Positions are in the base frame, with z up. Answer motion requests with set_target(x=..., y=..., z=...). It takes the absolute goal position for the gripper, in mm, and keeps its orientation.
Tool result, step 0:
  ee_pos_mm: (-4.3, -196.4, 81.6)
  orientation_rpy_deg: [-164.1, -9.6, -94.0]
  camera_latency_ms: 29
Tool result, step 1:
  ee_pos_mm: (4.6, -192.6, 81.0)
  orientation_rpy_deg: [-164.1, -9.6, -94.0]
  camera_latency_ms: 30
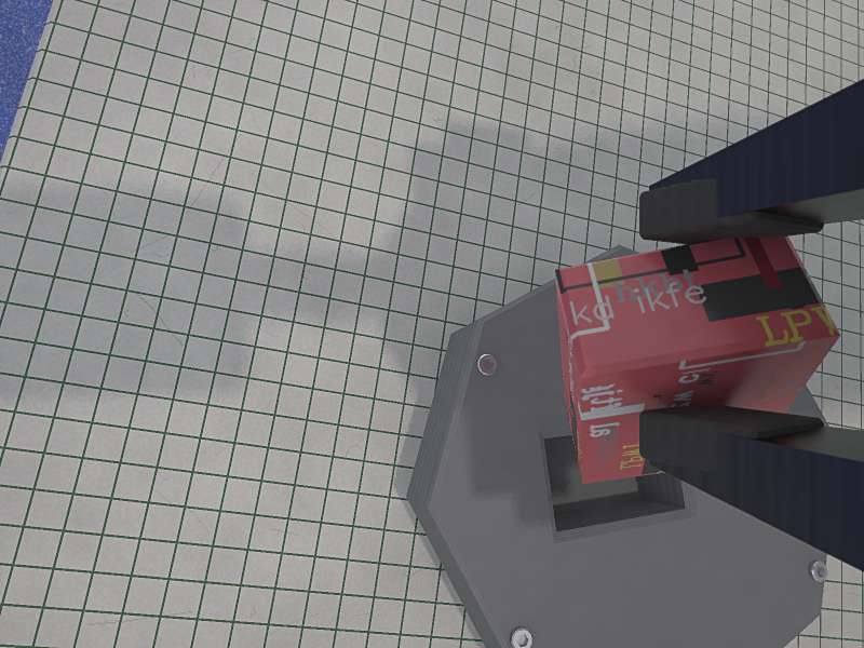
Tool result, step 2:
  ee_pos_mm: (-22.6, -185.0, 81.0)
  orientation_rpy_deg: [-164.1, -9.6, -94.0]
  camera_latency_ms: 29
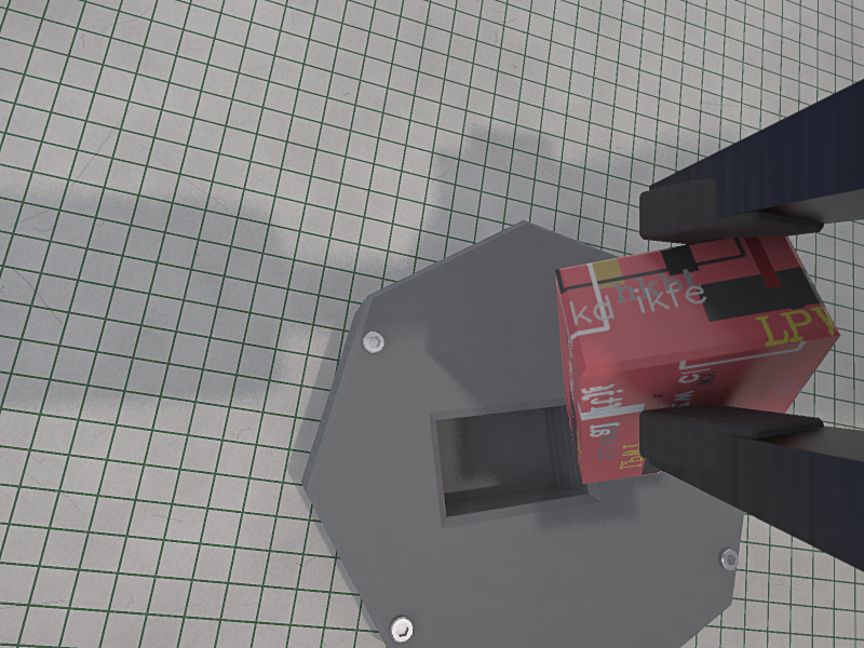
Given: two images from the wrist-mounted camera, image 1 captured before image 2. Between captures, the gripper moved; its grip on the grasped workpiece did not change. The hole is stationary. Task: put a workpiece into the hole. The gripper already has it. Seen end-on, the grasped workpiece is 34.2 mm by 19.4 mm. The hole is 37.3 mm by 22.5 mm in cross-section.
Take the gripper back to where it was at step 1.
set_target(x=4.6, y=-192.6, z=81.0)
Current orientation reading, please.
[-164.1, -9.6, -94.0]
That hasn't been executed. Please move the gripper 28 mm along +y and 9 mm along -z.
set_target(x=-22.6, y=-157.0, z=72.0)
